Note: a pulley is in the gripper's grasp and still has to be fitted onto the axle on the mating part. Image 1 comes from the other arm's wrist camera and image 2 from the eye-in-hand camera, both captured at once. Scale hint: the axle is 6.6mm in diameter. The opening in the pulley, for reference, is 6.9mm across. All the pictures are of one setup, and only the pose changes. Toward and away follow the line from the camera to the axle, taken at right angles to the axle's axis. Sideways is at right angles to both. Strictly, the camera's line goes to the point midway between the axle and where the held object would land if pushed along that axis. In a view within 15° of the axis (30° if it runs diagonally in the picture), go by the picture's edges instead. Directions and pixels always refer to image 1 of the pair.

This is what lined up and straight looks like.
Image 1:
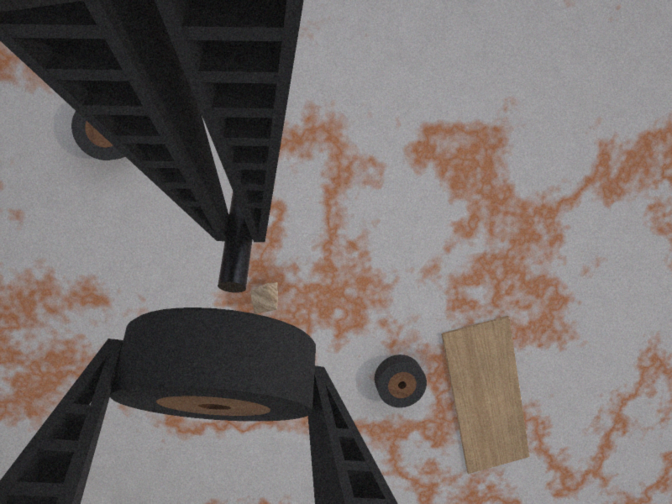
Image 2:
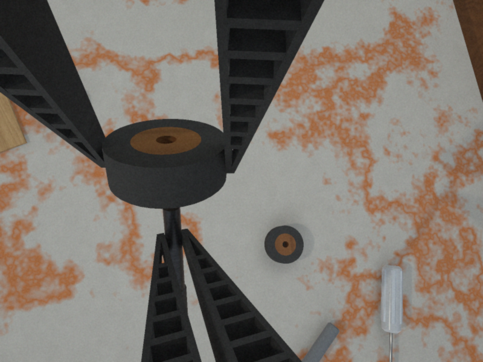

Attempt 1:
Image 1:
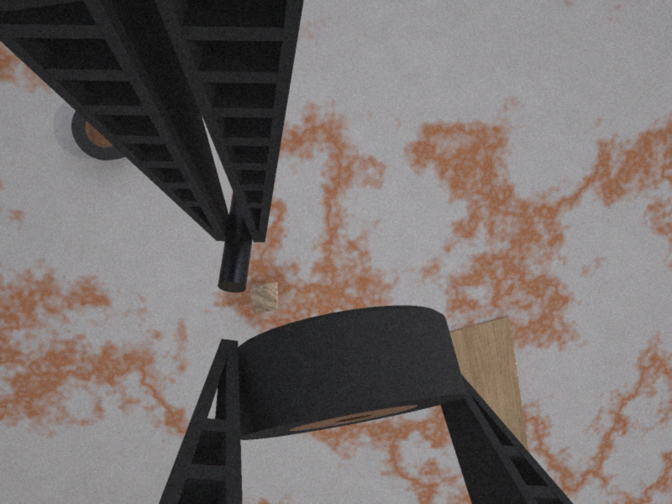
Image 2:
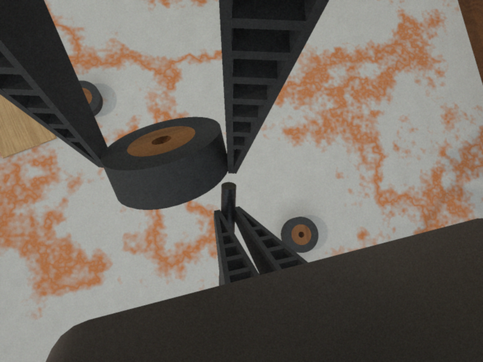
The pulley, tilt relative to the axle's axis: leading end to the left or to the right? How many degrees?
13° left
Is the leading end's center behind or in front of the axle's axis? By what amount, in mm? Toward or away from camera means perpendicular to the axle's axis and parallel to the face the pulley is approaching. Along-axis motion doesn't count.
17.5 mm in front
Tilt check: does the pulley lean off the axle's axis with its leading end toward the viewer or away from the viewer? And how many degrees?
3° toward
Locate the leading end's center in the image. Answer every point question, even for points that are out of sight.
(339, 338)
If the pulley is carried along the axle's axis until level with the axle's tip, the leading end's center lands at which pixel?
(341, 264)

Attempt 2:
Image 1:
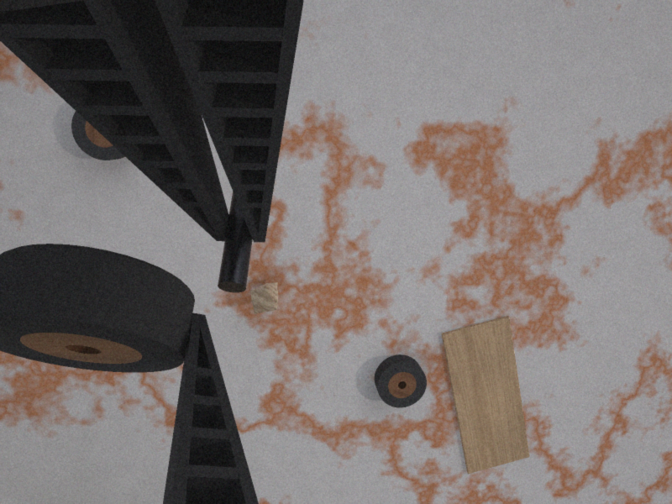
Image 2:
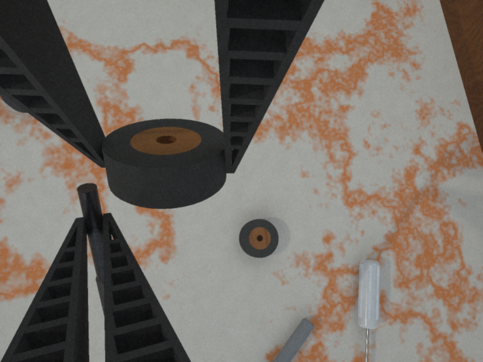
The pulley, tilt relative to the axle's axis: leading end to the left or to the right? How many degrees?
0°
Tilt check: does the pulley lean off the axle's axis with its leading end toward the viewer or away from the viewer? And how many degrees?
0°
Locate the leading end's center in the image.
(101, 285)
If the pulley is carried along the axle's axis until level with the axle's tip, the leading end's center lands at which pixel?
(104, 273)
